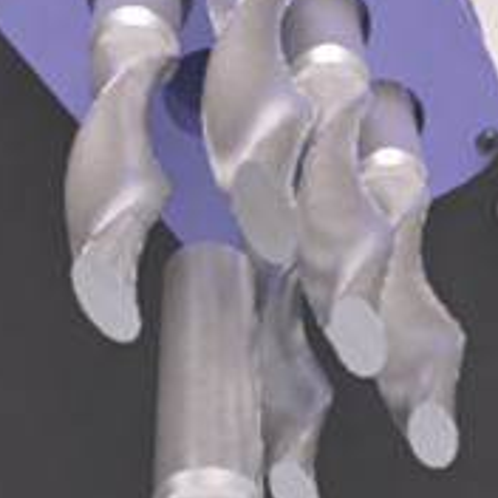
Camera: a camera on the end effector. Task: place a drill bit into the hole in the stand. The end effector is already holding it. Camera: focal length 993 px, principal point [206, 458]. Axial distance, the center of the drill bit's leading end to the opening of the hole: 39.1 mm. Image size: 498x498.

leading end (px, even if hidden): [208, 271]
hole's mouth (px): [212, 95]
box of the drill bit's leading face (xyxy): [172, 242, 243, 298]
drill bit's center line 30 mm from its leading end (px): [208, 439]
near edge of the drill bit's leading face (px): [208, 242]
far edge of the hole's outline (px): [211, 139]
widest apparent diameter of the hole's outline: 100 px
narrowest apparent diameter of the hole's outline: 91 px
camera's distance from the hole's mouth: 16.8 cm
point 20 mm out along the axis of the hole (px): [211, 168]
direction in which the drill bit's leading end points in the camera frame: [0.00, -0.78, 0.63]
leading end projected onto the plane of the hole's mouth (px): [209, 115]
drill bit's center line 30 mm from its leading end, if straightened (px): [206, 436]

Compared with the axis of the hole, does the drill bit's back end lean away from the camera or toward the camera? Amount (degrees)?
away, 1°

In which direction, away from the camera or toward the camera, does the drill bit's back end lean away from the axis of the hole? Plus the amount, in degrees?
away, 1°

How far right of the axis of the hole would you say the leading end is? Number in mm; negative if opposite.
-0.4

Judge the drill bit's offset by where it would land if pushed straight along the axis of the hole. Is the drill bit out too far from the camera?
Yes
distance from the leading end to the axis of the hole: 3.6 mm
